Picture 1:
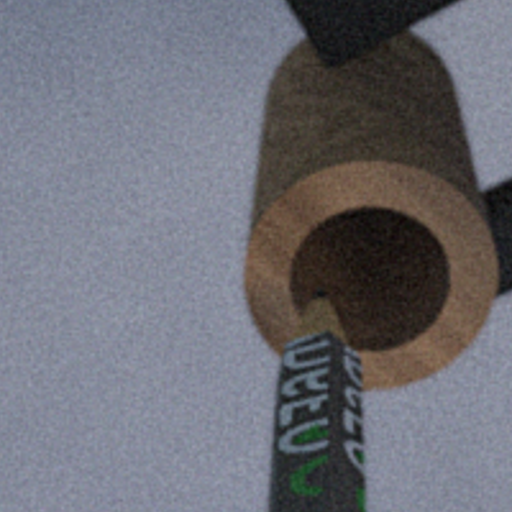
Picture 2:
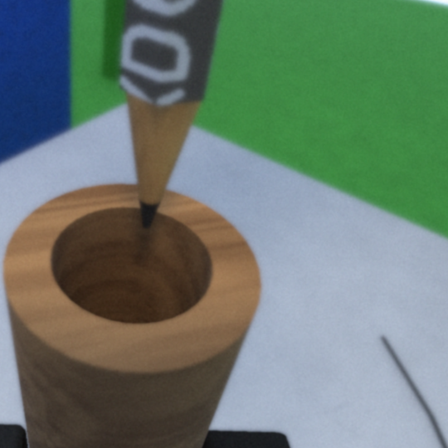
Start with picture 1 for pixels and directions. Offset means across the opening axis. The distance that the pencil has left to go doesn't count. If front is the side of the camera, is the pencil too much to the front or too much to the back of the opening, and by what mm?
Too much to the back, 1 mm.
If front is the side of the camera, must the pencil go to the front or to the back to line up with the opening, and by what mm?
To the front, 1 mm.
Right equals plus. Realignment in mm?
5 mm
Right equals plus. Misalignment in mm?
-5 mm
